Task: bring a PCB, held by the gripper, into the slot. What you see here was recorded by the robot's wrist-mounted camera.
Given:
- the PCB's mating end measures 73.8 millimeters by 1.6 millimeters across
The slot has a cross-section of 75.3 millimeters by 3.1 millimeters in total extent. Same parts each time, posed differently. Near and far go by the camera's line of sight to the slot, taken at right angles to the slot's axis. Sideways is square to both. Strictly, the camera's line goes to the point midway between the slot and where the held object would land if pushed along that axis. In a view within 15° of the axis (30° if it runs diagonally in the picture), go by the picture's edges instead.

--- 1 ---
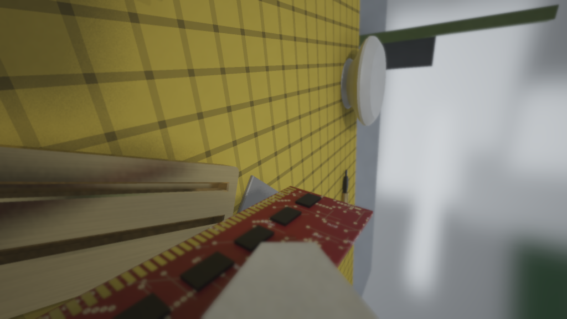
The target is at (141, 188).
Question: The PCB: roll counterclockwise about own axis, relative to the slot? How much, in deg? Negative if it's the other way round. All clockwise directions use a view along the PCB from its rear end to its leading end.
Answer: 16.0
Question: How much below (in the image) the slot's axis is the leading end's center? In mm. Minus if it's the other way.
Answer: 2
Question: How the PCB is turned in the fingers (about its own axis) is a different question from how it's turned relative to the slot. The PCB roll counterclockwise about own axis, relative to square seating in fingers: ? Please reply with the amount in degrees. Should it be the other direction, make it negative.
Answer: 0.0
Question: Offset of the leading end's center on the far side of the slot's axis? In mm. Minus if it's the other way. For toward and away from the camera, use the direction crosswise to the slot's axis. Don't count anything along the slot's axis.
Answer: 8
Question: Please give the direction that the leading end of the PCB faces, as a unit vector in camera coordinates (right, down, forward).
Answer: [-0.83, -0.20, 0.52]

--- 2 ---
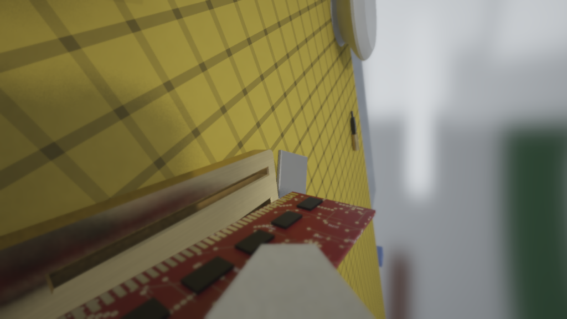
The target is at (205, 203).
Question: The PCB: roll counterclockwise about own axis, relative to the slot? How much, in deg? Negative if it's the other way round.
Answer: -2.4
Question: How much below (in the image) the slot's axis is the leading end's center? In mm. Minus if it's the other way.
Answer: 8
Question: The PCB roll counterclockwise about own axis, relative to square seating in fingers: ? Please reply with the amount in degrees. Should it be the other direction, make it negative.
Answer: 0.0
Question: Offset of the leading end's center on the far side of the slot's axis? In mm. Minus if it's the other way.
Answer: -3
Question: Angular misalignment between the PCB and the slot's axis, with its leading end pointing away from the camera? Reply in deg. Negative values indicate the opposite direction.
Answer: 3.3
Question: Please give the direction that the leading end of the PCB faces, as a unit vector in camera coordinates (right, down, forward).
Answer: [-0.82, -0.12, 0.56]

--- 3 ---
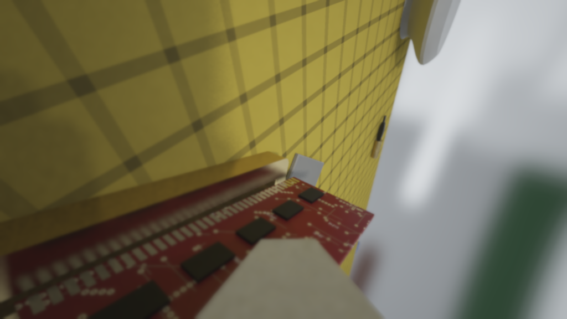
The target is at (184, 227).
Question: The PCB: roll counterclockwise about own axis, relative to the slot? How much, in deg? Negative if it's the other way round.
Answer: 0.0
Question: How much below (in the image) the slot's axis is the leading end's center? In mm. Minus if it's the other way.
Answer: -7
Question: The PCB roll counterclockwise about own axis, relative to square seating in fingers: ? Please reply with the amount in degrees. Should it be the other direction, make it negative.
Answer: -0.1
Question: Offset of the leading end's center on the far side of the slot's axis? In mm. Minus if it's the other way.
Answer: 6
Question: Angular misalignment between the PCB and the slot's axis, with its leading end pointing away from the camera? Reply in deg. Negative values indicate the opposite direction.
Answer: 0.5
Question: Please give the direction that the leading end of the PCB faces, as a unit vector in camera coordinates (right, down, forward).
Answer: [-0.80, -0.35, 0.49]

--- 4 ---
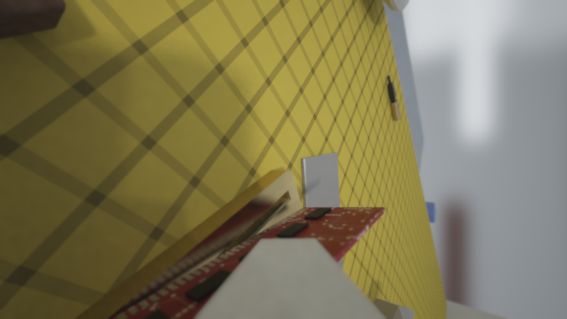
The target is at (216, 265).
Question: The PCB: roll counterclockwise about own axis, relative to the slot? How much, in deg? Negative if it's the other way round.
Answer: -14.3
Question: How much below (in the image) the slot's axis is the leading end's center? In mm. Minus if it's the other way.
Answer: -4
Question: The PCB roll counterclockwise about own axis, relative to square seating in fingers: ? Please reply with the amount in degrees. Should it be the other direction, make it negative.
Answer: 0.7
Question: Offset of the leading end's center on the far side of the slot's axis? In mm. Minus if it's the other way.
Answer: 1
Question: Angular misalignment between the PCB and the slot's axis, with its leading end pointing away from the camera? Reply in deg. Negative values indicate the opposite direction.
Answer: 7.9
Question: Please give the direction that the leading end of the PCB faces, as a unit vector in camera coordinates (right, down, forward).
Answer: [-0.73, 0.14, 0.67]

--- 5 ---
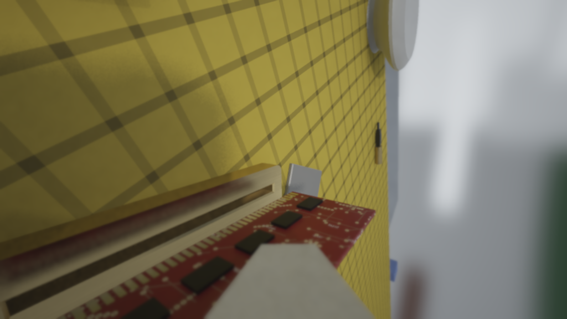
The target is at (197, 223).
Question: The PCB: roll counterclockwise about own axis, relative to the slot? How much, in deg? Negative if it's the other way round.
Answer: 0.0
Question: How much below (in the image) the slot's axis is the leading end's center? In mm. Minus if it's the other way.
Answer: 0
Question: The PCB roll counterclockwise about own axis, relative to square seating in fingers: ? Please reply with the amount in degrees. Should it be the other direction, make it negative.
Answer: 0.0
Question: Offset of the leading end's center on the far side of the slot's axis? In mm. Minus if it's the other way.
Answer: 0
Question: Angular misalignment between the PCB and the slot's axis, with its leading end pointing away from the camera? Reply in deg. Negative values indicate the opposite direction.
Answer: 0.0
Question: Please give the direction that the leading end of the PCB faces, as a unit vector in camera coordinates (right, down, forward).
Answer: [-0.82, -0.12, 0.56]

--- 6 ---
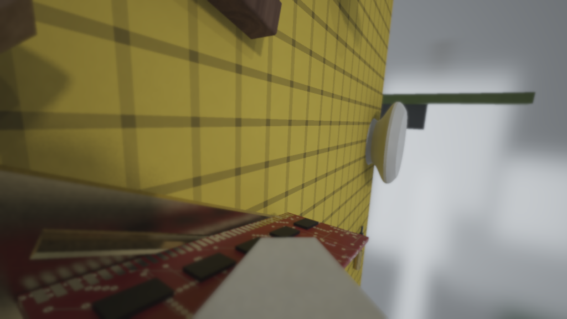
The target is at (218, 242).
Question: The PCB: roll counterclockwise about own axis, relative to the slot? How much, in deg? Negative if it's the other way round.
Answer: 15.6
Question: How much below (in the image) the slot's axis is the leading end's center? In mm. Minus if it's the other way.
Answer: -1
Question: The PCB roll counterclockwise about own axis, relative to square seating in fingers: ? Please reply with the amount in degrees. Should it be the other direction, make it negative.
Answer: -12.8
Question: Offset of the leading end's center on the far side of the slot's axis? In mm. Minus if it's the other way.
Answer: -3
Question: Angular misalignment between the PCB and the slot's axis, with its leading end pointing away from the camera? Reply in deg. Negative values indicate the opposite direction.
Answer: 0.7
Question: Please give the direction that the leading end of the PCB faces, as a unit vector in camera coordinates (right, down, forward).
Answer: [-0.84, -0.14, 0.53]

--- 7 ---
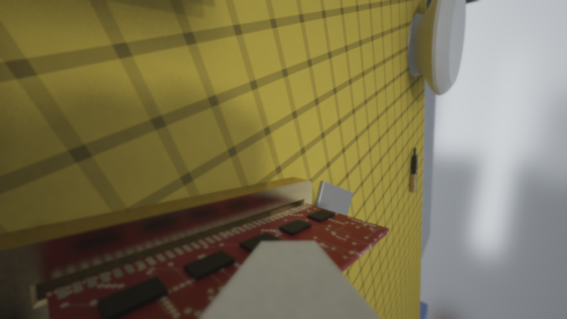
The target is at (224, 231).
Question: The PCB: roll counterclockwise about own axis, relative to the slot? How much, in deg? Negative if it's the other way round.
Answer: 0.0
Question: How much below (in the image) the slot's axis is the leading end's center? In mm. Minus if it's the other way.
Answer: 0
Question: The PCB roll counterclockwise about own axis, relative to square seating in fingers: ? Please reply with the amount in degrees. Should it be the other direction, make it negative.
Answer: -5.9
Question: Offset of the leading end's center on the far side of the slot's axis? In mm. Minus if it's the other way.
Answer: 0
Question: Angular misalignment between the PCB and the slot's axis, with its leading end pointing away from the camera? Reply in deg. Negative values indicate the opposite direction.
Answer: 0.5
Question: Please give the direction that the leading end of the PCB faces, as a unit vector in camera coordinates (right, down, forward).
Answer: [-0.74, -0.12, 0.66]
